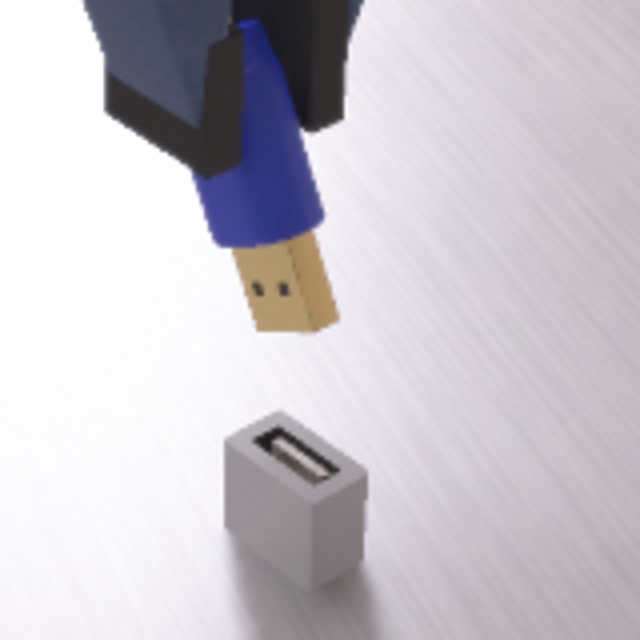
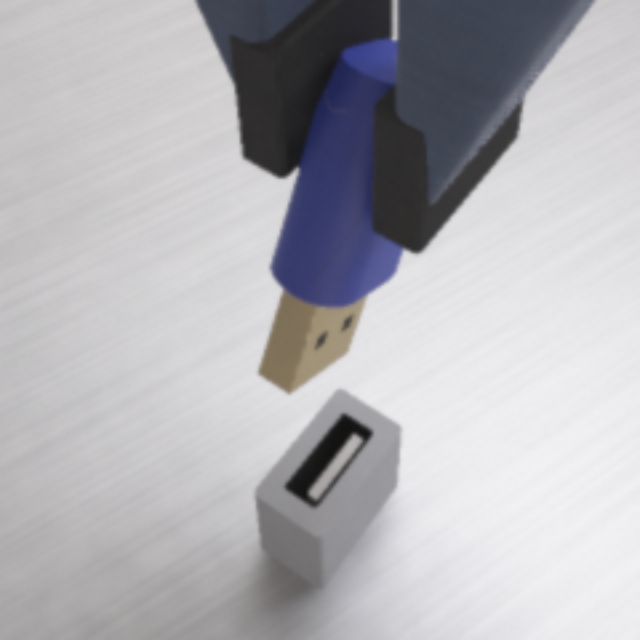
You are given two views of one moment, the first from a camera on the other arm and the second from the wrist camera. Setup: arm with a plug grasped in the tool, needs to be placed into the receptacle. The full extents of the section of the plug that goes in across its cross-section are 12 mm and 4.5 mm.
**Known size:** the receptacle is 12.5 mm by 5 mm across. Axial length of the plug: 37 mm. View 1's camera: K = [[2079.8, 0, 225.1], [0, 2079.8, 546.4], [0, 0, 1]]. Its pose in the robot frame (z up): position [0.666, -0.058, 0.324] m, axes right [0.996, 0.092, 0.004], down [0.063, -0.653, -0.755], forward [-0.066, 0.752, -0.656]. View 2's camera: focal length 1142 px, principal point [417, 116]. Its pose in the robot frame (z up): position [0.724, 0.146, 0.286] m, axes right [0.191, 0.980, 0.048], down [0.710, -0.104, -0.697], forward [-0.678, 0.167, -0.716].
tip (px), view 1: [298, 326]
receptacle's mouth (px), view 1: [296, 455]
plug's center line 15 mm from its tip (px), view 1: [262, 210]
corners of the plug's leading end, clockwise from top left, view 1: [255, 332], [282, 319], [342, 320], [314, 334]
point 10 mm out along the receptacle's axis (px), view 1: [298, 393]
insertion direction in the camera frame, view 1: [0.00, 0.75, 0.66]
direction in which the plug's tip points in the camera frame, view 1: [0.30, 0.90, 0.32]
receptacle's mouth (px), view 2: [330, 459]
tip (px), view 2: [303, 364]
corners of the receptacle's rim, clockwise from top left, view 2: [343, 411], [375, 432], [315, 510], [282, 487]
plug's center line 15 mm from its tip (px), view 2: [341, 248]
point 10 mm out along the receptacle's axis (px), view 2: [329, 418]
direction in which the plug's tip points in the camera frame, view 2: [-0.30, 0.89, 0.36]
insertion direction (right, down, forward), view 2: [-0.05, 0.70, 0.72]
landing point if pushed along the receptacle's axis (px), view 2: [308, 461]
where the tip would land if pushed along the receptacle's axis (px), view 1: [293, 468]
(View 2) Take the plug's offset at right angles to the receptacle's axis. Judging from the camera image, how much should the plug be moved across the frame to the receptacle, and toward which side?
2.7 mm toward the right
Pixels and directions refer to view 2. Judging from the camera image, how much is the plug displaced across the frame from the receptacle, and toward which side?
2.7 mm toward the left
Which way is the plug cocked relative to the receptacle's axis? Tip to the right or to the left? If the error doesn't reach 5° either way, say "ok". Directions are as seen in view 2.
left
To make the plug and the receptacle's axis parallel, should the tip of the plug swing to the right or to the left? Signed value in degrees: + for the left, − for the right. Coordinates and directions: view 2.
-17
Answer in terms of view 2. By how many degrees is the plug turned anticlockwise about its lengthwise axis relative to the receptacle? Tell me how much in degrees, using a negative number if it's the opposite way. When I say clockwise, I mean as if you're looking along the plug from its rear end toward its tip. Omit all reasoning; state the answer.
0
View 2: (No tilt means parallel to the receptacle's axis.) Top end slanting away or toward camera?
away
